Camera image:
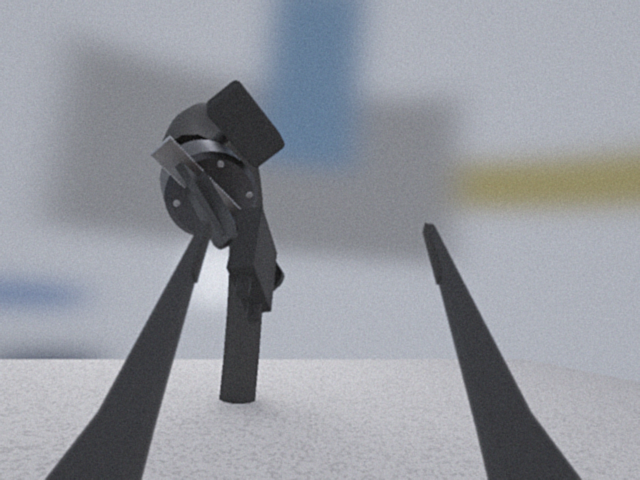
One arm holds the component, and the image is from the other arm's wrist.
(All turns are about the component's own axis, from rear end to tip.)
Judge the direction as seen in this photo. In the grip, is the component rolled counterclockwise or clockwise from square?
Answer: clockwise

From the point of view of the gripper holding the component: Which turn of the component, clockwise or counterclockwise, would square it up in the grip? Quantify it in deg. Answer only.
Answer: clockwise, 23.7°
